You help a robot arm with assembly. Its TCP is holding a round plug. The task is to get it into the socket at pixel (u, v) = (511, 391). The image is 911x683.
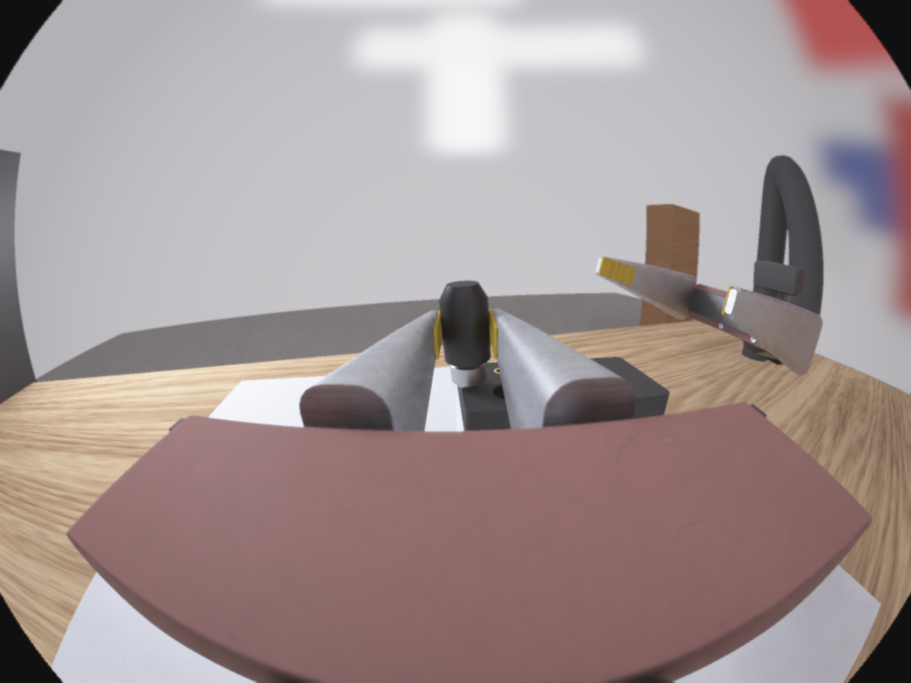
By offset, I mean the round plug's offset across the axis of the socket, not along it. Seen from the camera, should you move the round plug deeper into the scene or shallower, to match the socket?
Shallower
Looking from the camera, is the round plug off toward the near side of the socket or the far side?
Far side
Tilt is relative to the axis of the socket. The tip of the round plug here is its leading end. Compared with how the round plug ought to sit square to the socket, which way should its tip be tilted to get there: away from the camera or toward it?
Toward it
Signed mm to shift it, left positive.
-21 mm
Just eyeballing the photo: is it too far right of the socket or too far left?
It's too far left.
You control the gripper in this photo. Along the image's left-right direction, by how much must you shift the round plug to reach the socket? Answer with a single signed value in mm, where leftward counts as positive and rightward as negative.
-21 mm
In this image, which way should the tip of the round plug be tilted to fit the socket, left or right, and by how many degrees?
Left, 3.5 degrees
